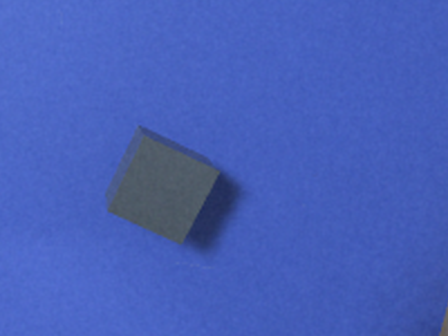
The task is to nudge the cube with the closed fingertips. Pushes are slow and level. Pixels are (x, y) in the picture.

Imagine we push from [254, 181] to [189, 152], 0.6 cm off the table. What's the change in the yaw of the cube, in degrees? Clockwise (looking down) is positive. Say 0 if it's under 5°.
-31
